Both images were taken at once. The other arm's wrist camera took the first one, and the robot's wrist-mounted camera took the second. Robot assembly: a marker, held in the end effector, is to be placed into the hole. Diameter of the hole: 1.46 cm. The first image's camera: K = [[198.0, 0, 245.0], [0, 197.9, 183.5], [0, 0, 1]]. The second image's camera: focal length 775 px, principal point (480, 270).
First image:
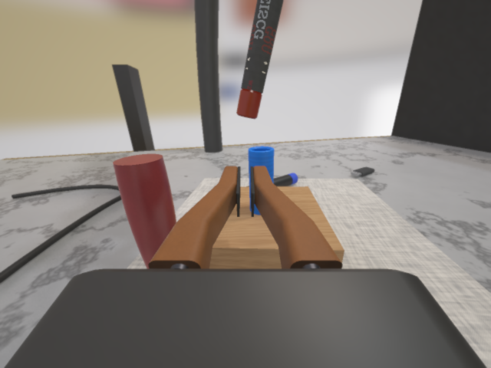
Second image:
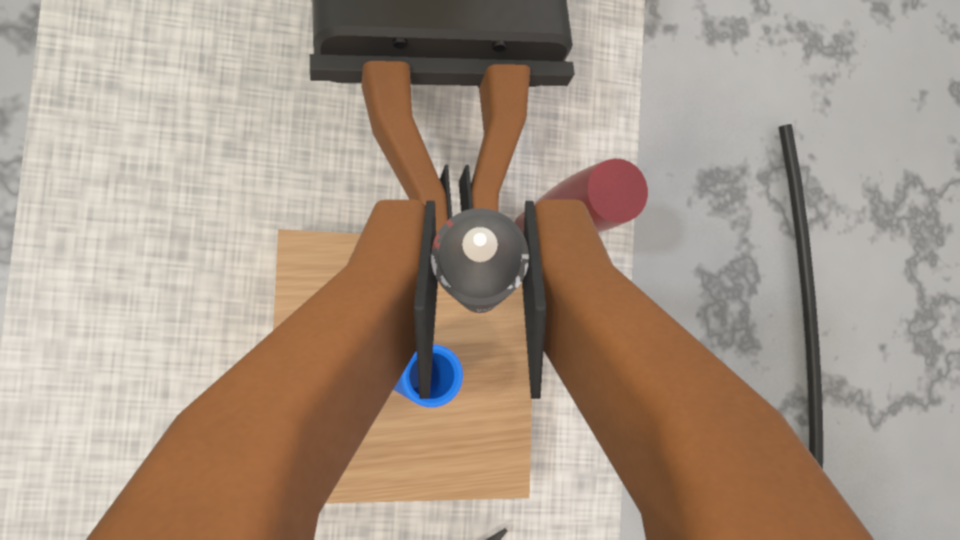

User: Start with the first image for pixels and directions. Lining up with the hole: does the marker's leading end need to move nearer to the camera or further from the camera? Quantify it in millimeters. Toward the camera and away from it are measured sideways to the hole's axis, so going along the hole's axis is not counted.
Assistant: further, 25.7 mm
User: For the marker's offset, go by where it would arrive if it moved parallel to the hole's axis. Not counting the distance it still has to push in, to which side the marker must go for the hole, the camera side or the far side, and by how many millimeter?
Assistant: To the far side, 25.7 mm.
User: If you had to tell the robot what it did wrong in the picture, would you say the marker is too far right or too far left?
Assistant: I'd say it's too far left.
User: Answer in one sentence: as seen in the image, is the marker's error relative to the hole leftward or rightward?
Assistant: Its error is leftward.
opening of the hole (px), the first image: (261, 148)
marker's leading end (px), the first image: (246, 117)
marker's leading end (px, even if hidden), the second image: (480, 291)
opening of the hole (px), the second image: (432, 376)
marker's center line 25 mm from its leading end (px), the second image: (480, 287)
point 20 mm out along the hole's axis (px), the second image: (445, 380)
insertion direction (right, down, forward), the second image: [-0.24, 0.07, 0.97]
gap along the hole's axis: 24.6 mm
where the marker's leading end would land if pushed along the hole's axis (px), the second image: (461, 294)
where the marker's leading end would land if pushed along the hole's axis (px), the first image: (247, 157)
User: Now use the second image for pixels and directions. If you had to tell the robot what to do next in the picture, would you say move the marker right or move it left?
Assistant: I'd say move it left.
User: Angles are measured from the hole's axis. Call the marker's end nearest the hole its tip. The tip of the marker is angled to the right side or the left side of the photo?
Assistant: It is angled to the right side.
